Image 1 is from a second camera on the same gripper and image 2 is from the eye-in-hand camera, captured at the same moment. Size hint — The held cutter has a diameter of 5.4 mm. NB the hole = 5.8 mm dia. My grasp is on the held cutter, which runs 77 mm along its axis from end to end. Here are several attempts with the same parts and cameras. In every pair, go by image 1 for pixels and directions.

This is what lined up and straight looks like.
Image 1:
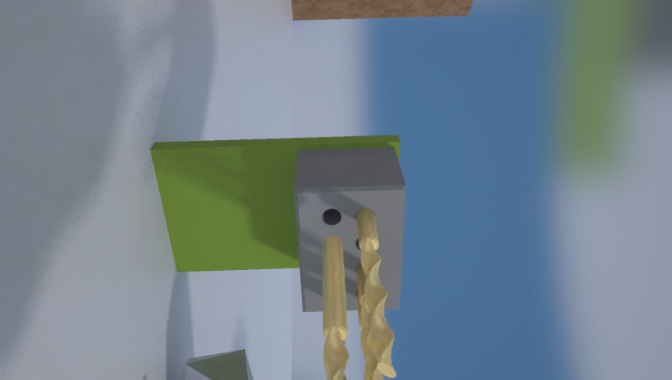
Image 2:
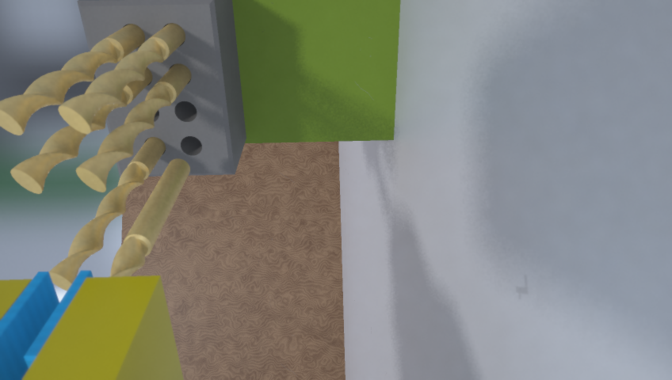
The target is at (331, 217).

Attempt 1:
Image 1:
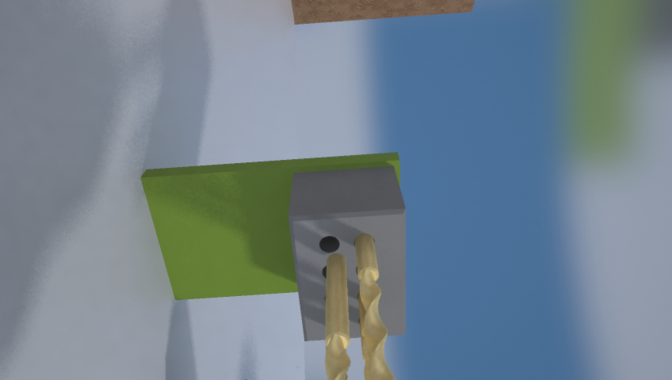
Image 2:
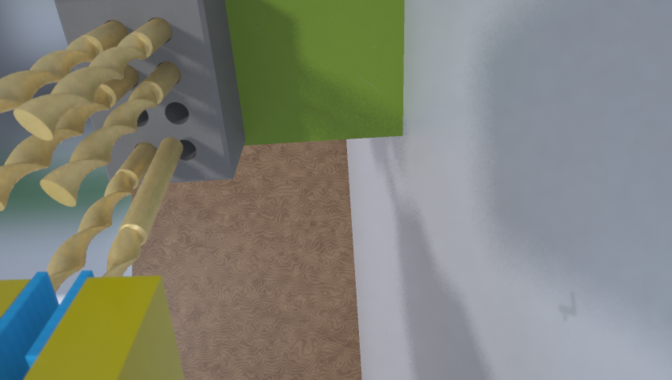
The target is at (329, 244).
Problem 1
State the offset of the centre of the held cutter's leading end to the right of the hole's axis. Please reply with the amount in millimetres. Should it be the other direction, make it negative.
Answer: +1.7
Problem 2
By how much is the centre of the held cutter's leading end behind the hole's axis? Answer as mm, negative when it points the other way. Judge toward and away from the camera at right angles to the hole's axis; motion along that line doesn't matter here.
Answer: +2.9

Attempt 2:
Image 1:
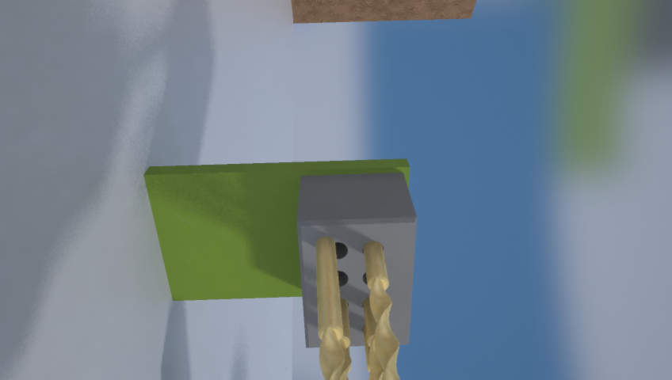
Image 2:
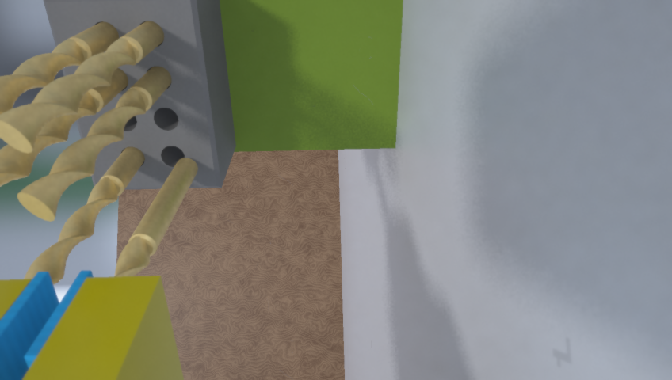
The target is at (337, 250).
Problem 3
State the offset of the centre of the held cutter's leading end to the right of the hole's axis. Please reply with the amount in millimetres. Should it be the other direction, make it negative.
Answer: -3.3
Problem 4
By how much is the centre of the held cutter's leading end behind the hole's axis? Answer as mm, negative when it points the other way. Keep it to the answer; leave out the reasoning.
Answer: -2.7
